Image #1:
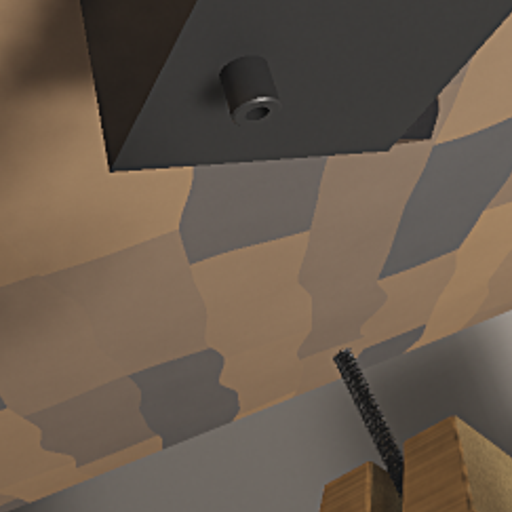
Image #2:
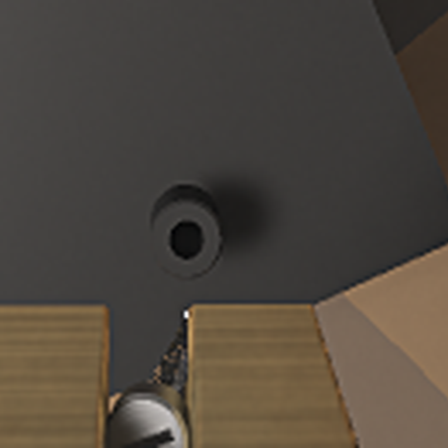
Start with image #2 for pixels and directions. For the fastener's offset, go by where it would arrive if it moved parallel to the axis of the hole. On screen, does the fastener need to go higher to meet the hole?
No
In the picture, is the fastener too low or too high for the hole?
It's too high in the picture.
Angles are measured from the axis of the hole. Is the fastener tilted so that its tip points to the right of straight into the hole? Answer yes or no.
yes
